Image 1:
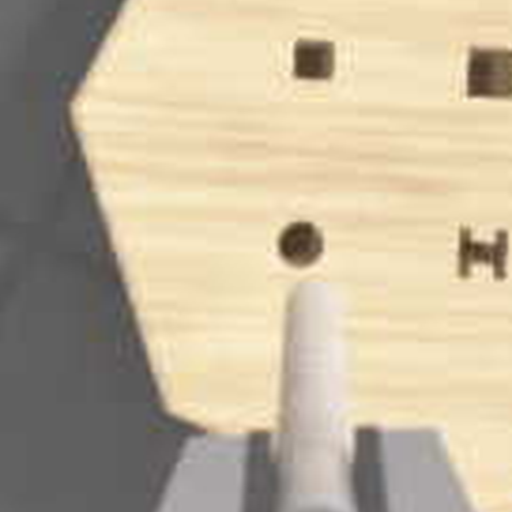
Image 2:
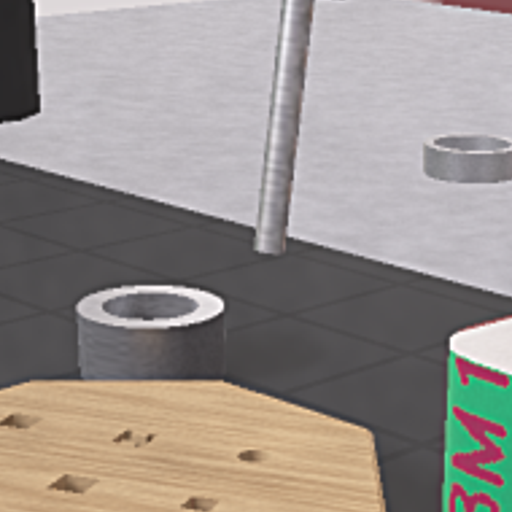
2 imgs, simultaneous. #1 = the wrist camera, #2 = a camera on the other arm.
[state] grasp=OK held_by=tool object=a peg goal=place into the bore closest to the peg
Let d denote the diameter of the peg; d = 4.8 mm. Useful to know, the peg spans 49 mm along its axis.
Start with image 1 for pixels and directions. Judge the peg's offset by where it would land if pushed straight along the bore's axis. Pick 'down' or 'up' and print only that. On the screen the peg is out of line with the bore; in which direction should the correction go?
up
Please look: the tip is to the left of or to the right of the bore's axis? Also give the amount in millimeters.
left, 2.1 mm
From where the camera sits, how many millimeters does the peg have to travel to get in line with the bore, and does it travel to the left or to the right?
2.1 mm, to the right
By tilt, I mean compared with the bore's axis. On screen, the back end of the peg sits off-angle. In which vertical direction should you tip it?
Up
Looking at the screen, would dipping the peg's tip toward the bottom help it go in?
Yes
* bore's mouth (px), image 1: x=300, y=244
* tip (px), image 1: x=311, y=305
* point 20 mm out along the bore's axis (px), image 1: x=318, y=262
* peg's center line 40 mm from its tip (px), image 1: x=314, y=484
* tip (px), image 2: x=269, y=250
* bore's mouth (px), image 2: x=254, y=456
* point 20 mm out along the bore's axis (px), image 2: x=252, y=338
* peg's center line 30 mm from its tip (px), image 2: x=292, y=50
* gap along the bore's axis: 33.8 mm
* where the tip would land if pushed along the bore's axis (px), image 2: x=270, y=452
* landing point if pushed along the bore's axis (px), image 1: x=282, y=265
